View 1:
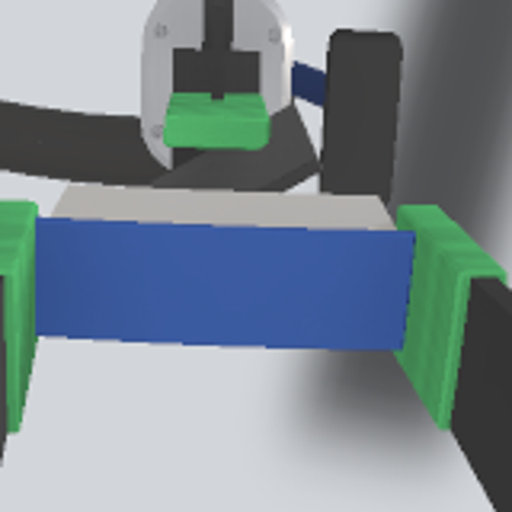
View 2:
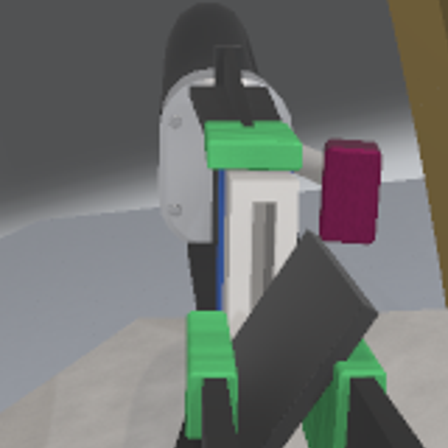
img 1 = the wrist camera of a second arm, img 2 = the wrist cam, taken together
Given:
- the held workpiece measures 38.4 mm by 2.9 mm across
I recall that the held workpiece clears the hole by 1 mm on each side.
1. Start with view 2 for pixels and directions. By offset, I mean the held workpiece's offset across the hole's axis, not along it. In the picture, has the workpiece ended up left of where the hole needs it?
Yes
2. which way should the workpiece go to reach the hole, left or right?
right
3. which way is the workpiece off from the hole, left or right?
left
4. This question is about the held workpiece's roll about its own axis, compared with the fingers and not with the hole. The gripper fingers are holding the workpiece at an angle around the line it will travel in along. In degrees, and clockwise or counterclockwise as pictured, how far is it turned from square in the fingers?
32 degrees, clockwise
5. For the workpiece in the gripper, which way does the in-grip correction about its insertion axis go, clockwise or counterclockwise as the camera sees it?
counterclockwise
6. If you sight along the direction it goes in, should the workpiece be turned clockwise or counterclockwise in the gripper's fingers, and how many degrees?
Counterclockwise, 32 degrees
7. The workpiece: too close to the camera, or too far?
Too close
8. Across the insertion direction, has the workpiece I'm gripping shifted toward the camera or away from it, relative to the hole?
It has shifted toward the camera.
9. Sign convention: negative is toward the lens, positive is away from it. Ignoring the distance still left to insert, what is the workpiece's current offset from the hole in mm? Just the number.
-2
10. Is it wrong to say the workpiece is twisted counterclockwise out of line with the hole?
Yes
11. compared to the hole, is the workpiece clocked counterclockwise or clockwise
clockwise
